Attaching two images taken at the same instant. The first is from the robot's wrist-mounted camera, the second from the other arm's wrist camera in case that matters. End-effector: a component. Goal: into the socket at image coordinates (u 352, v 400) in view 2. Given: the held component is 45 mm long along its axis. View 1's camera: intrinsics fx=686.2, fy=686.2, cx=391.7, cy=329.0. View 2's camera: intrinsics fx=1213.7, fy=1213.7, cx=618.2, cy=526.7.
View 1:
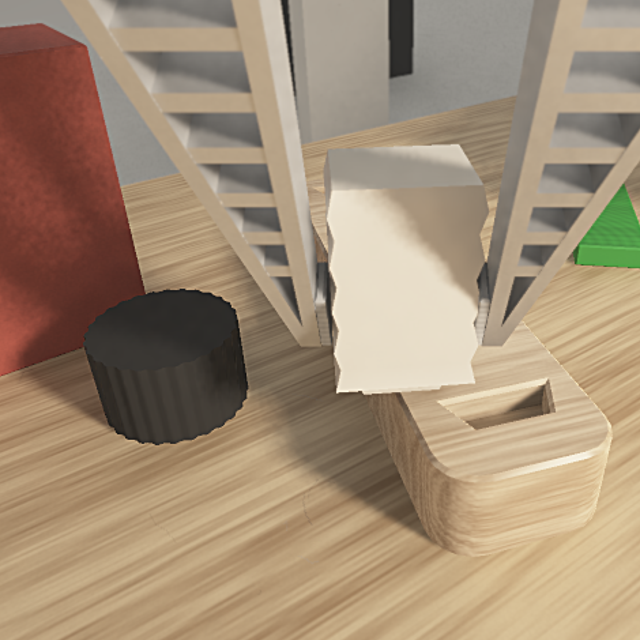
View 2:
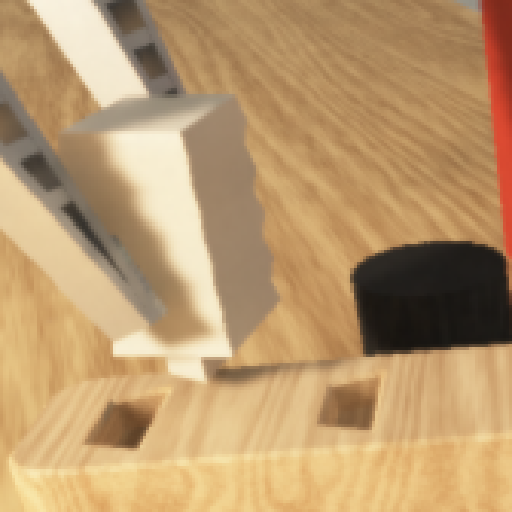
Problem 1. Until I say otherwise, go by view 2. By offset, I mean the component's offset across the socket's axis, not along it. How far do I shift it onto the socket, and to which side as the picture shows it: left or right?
23.5 mm to the right
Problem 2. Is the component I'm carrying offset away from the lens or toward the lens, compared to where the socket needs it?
It's offset away from the lens.
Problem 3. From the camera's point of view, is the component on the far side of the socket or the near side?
The far side
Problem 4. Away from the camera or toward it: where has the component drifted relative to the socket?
Away from it
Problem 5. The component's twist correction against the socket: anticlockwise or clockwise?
The twist correction is anticlockwise.
